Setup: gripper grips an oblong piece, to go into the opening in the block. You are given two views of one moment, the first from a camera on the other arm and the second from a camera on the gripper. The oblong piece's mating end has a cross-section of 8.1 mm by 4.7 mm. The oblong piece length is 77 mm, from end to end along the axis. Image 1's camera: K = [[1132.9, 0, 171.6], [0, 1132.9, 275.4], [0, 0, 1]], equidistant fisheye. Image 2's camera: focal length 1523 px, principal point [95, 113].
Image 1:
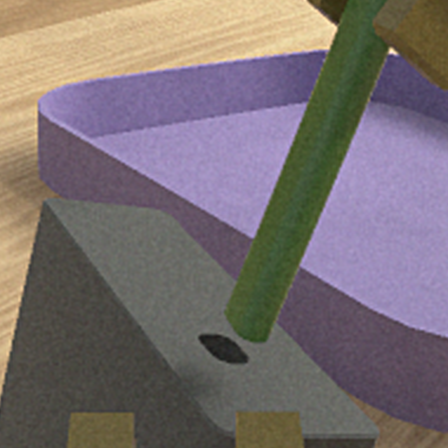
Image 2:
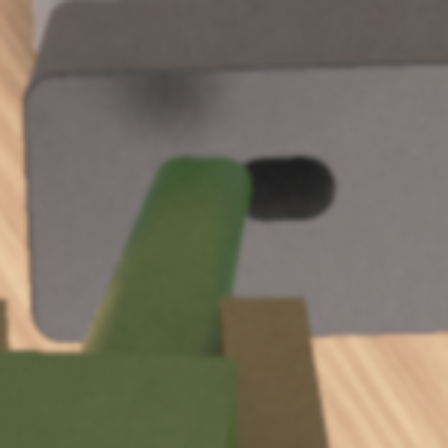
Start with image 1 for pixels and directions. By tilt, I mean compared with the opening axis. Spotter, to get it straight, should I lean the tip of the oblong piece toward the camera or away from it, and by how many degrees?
Toward the camera, 6°
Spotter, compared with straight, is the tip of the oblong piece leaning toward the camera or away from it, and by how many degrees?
Away from the camera, 6°
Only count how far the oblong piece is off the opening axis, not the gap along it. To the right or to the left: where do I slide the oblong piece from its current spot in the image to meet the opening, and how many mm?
To the left, 2 mm
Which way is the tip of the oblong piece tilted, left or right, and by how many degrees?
Left, 5 degrees
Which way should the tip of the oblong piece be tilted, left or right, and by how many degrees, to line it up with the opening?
Right, 5 degrees
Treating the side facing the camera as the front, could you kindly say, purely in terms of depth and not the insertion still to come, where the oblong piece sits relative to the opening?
In front of it
